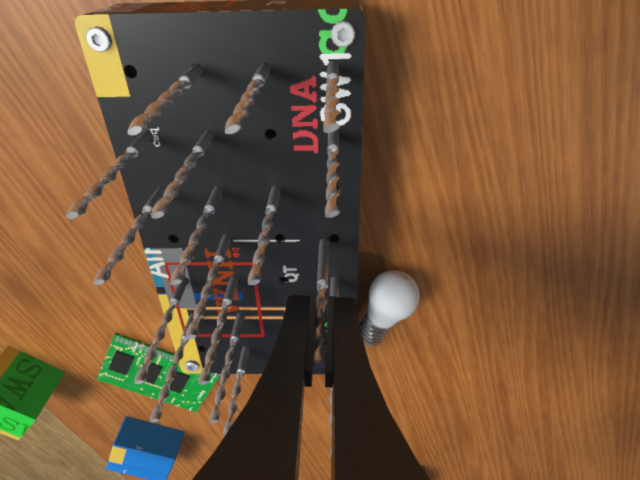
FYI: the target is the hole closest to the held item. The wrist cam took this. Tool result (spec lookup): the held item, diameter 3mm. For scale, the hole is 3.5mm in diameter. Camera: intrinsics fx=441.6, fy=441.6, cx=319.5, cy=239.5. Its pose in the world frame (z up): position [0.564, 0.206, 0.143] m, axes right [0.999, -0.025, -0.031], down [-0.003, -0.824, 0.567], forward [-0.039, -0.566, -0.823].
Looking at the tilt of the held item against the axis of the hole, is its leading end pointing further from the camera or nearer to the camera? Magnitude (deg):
further, 8°
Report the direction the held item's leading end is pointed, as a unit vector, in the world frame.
[-0.01, -0.14, -0.99]
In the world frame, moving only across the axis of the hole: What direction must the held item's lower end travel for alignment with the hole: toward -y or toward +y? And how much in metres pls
+y, 0.0007 m
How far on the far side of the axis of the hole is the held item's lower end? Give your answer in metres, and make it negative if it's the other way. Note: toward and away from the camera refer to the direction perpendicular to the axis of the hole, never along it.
0.0008
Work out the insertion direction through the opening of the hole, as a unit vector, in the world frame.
[0.00, 0.00, -1.00]
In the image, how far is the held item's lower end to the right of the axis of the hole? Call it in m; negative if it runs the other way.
-0.0033
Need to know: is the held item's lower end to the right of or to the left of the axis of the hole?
left
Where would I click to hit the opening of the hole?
[334, 238]
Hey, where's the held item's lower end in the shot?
[324, 242]
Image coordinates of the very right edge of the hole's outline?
[339, 238]
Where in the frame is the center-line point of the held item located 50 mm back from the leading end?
[320, 341]
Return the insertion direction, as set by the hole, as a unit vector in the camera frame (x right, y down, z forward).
[0.03, -0.57, 0.82]
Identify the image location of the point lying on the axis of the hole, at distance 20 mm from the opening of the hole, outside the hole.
[334, 277]
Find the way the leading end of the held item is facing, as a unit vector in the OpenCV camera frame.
[0.03, -0.44, 0.90]
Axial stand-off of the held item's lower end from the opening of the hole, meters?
0.0012 m
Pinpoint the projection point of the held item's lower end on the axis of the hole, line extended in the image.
[334, 240]
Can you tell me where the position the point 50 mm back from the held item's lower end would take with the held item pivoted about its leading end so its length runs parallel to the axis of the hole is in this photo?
[319, 364]
